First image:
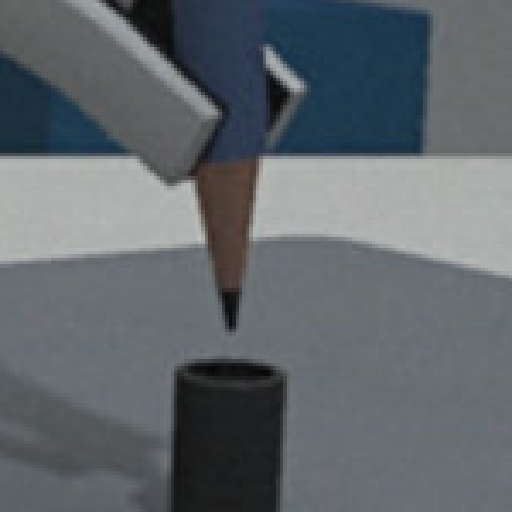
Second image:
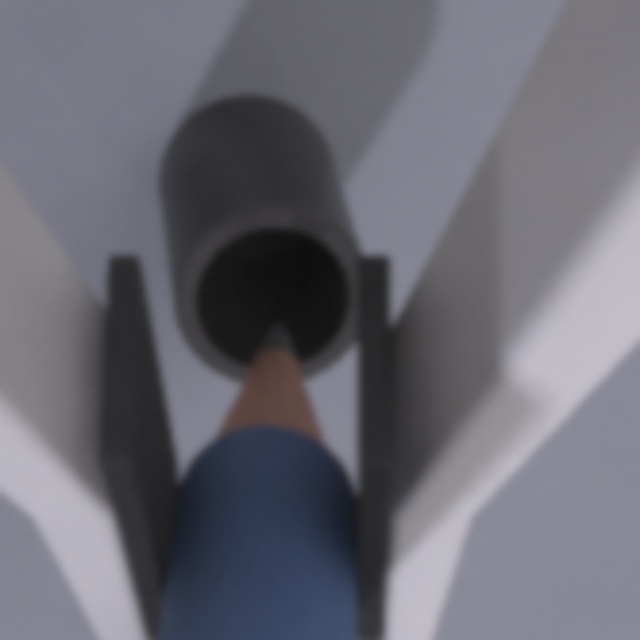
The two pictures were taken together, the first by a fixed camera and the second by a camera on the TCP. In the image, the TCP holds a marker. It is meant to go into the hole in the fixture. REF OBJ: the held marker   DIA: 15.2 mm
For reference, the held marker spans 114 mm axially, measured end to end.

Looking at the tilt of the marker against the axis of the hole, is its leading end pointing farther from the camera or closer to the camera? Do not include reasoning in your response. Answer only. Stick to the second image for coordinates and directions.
Farther

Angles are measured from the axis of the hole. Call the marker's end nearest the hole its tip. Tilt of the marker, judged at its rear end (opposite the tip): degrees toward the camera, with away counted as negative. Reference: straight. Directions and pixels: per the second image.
2°

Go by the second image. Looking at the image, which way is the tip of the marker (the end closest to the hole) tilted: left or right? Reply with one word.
right
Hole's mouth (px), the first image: [230, 371]
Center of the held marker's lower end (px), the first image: [231, 330]
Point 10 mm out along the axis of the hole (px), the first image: [233, 315]
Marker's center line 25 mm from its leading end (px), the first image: [225, 192]
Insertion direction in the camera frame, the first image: [-0.04, 0.98, 0.17]
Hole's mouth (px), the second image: [273, 300]
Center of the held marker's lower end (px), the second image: [278, 333]
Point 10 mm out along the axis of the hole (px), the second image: [283, 346]
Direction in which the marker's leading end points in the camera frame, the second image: [0.00, -0.59, 0.80]
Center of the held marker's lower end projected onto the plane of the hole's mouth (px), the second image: [270, 299]
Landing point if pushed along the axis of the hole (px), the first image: [229, 371]

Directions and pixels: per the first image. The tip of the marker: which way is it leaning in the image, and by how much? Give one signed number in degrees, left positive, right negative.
-5°

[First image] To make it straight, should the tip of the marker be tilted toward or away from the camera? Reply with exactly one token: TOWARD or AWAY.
TOWARD
